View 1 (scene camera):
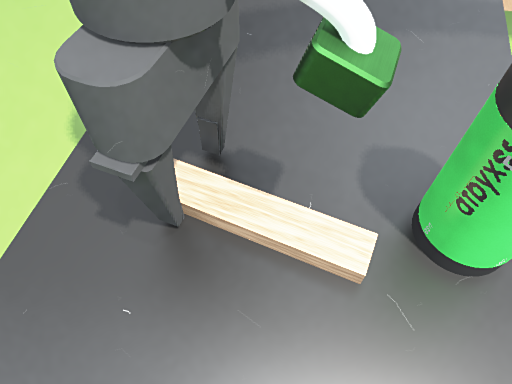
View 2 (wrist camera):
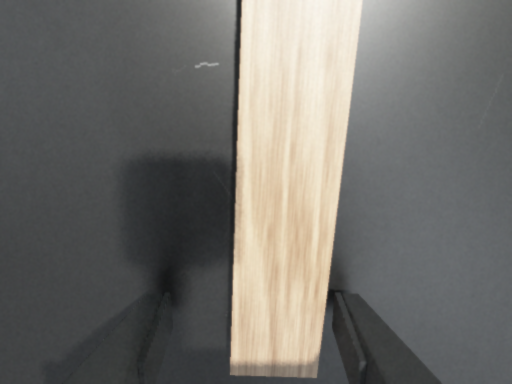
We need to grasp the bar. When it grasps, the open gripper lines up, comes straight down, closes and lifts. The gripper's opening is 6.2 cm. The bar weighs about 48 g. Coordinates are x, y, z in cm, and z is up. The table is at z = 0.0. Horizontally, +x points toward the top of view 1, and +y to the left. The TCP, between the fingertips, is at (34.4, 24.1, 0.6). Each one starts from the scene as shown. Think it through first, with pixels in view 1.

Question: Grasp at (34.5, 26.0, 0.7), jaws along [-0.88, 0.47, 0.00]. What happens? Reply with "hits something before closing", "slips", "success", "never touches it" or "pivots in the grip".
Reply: Open fingertips: (145, 210) and (191, 152)
Their height above the table: 0.7 cm
Way in: clear.
The fingers overlap it by 0.8 cm from their tips.
Width at the pads: 3.3 cm
Once gripped, the pads press on it head-on.
Weight: about 48 g
Center of mass: (259, 216), 7.7 cm horizontally from the middle of where it's gripped
The pads can hold that.
Answer: success

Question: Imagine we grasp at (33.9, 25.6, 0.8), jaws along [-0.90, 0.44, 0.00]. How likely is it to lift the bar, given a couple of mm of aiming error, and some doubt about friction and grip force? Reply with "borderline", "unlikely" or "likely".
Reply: Open fingertips: (150, 216) and (195, 156)
Their height above the table: 0.8 cm
Way in: clear.
The fingers overlap it by 0.7 cm from their tips.
Width at the pads: 3.3 cm
Once gripped, the pads press on it head-on.
Weight: about 48 g
Center of mass: (259, 216), 7.0 cm horizontally from the middle of where it's gripped
The pads can hold that.
Answer: likely

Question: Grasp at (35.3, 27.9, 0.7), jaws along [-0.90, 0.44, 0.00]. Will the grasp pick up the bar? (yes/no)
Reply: Open fingertips: (121, 201) and (167, 145)
Their height above the table: 0.7 cm
Way in: clear.
Between the pads: nothing. They close 0.7 cm to the side of it.
Answer: no
